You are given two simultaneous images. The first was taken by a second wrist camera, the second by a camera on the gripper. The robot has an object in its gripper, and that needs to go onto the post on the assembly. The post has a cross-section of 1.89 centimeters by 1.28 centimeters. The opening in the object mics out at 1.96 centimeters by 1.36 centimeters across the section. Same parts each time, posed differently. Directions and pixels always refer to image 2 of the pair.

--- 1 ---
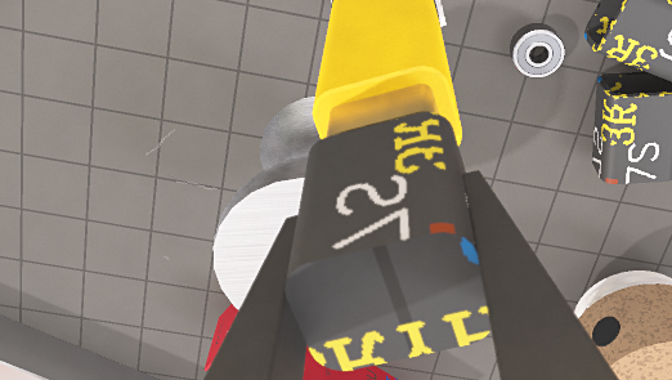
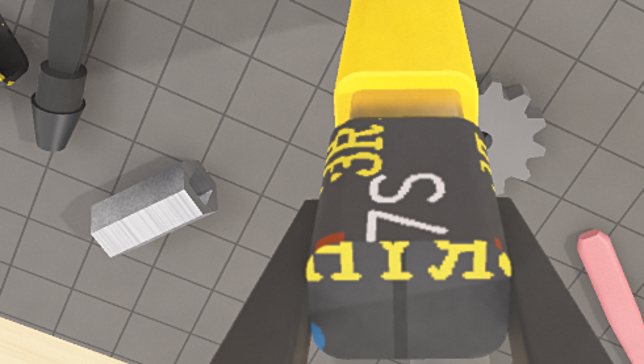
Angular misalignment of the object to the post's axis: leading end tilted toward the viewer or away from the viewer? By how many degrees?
0°

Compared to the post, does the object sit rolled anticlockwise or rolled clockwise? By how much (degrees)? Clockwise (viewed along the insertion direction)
0°

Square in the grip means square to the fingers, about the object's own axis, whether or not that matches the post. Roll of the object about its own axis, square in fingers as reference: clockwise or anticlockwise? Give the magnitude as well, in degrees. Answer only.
0°

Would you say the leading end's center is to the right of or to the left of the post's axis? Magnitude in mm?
0.0 mm

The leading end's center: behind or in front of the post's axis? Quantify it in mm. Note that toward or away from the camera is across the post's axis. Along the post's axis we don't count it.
0.0 mm
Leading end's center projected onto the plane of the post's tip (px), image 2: (406, 151)
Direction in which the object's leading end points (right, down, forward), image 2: [0.01, -0.41, 0.91]

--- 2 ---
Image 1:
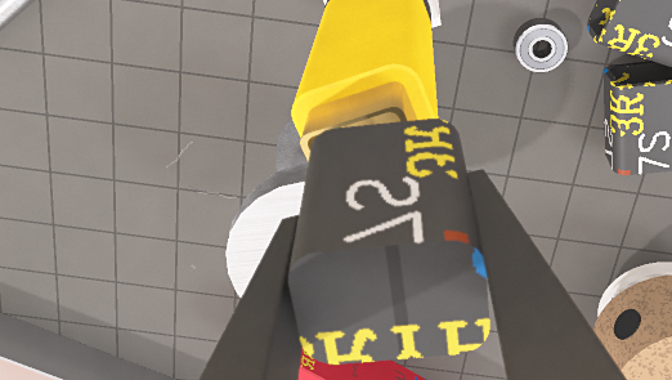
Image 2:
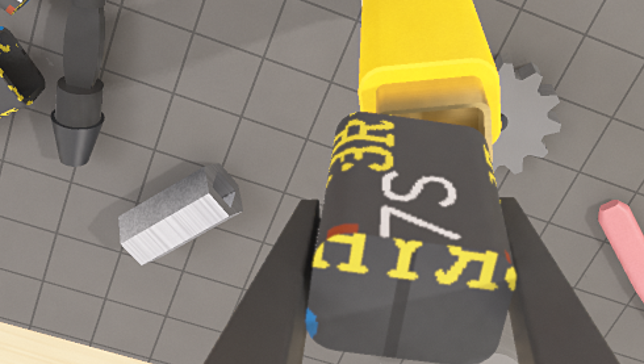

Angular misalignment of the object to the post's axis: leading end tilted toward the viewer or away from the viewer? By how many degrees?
Away, 1°

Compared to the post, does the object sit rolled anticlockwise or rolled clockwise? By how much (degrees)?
Clockwise, 14°

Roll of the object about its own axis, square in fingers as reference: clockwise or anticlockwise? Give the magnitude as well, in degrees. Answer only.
Clockwise, 10°

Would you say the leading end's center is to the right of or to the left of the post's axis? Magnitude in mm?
Left, 4.9 mm

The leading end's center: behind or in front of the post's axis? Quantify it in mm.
In front, 0.6 mm
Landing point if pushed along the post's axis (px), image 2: (405, 141)
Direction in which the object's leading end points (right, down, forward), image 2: [0.01, -0.41, 0.91]

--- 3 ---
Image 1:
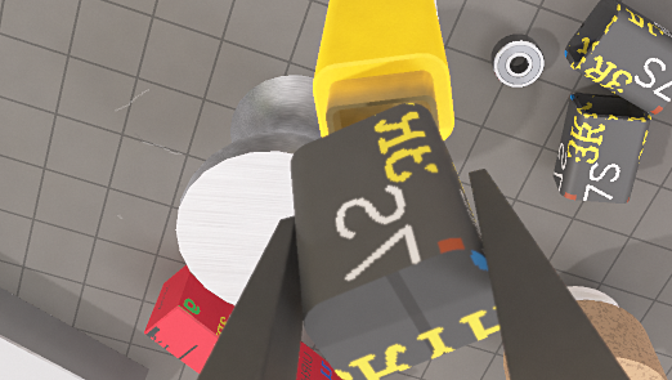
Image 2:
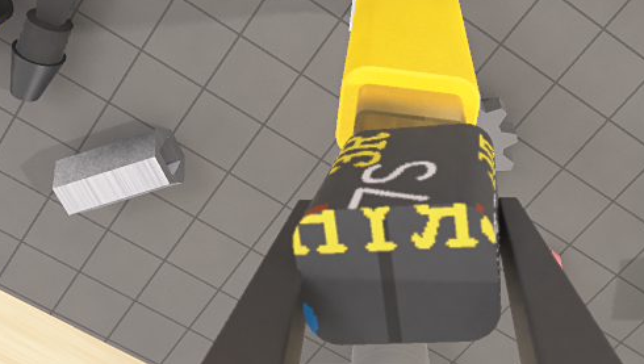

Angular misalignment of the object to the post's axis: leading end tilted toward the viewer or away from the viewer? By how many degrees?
Away, 10°

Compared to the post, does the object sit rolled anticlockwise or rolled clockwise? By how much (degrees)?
Anticlockwise, 15°

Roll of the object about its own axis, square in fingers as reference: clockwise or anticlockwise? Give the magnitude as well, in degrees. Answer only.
Anticlockwise, 5°

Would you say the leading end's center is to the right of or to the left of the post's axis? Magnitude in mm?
Right, 1.9 mm

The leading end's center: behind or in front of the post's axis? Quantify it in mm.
Behind, 0.4 mm
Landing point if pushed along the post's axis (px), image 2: (419, 150)
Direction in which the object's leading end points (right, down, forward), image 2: [0.12, -0.24, 0.96]

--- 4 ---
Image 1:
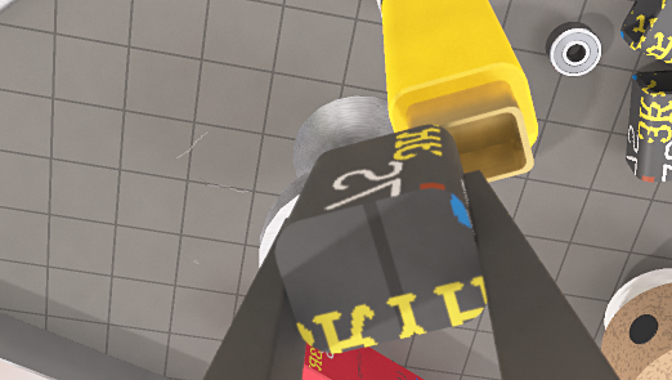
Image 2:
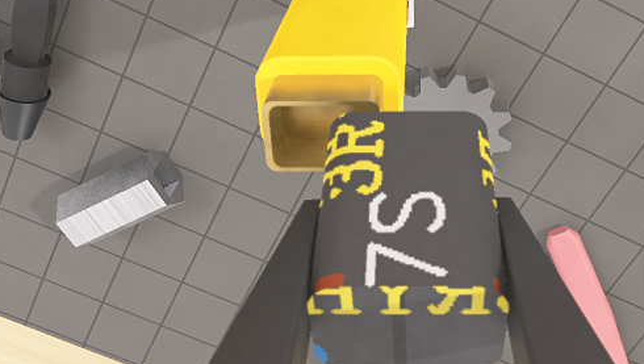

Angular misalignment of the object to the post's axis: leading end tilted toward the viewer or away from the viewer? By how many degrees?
Toward, 14°

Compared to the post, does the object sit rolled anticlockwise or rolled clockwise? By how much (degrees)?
0°

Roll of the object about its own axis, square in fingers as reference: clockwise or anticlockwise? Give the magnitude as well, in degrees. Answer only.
0°

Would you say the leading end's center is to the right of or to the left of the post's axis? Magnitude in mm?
Right, 13.8 mm

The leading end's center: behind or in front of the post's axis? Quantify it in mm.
In front, 1.9 mm
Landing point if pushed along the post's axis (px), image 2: (409, 138)
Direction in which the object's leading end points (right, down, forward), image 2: [0.02, -0.62, 0.79]

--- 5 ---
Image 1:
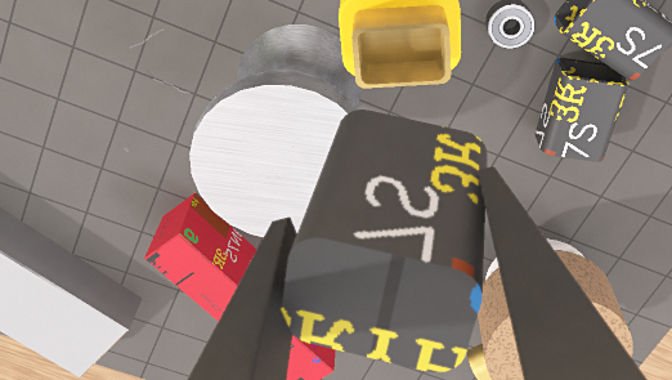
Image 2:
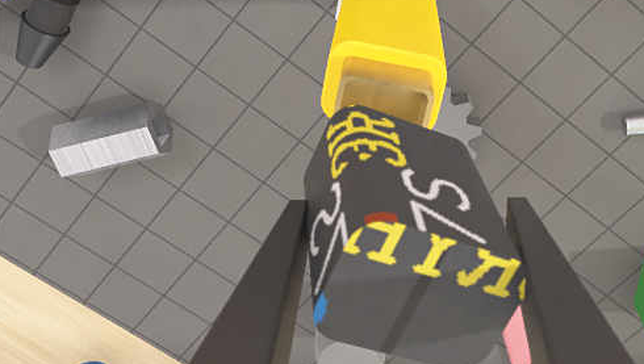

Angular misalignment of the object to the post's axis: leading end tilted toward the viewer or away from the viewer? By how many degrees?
0°

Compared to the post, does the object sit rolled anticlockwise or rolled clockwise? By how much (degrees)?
Clockwise, 13°

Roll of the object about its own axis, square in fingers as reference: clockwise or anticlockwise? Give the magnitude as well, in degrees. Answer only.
Clockwise, 26°

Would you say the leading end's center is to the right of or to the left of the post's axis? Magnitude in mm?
Right, 1.1 mm

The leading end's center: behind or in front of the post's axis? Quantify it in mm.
In front, 5.2 mm
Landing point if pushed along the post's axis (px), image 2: (389, 88)
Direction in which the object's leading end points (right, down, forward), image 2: [-0.15, -0.39, 0.91]
